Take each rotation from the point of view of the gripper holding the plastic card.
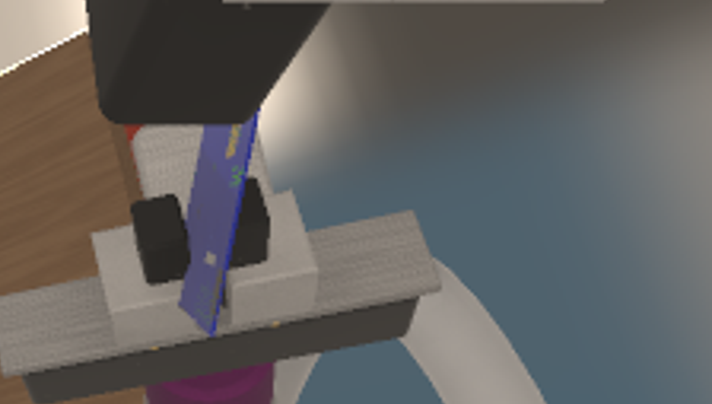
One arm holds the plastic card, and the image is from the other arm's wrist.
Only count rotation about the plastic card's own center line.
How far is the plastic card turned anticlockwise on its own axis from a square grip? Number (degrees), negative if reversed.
24
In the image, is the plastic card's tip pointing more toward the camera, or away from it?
Toward
